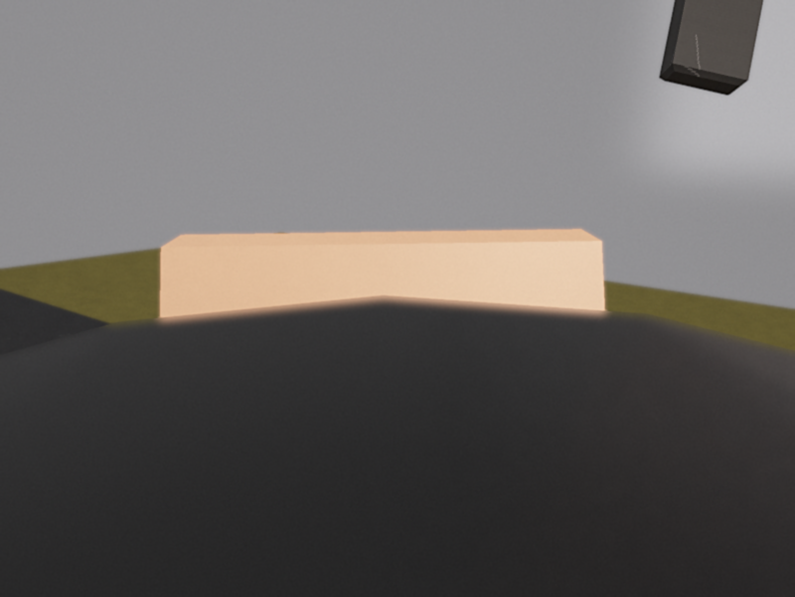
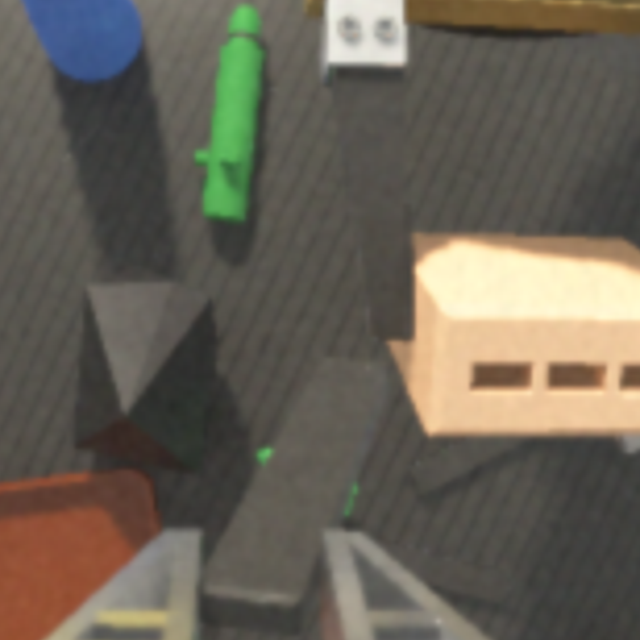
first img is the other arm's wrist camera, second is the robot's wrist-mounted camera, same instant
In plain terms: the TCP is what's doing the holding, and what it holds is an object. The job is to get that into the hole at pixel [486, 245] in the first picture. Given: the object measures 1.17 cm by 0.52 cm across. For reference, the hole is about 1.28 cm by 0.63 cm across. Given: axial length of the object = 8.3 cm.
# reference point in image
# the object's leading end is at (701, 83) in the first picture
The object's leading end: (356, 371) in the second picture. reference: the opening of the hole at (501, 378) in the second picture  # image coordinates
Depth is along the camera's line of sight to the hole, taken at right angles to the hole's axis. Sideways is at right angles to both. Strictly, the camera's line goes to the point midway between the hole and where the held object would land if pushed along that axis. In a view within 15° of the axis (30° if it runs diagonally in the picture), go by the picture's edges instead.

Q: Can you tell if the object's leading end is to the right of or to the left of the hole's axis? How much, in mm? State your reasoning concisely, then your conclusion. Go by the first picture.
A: Tip at (701, 83), hole at (486, 245)
Gap along the axis ≈ 23.2 mm
Pushed straight in, it lands at (710, 231)
Its miss has a component of 223.5 px to the right
Scale that way ≈ 6.59 px/mm
Offset = 223.5 / 6.59 = 33.9 mm
So: right, 33.9 mm
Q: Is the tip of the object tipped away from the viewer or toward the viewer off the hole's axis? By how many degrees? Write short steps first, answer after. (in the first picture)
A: Tip at (701, 83)
10 mm back along its center line: (713, 23)
If it were straight, that would be at (698, 21)
The difference has a component of 2.4 px away from the viewer
At about 3.22 px/mm, that's 2.4 / 3.22 = 0.7 mm
Its tail end leans asin(0.7 / 10) = 4° that way, so its tip points toward the viewer
So: toward, 4°
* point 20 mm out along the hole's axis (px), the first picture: (483, 127)
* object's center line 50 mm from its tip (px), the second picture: (304, 488)
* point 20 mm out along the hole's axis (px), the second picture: (525, 414)
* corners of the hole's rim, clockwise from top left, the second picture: (472, 363), (533, 364), (530, 393), (470, 393)
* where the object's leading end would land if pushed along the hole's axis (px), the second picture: (344, 333)
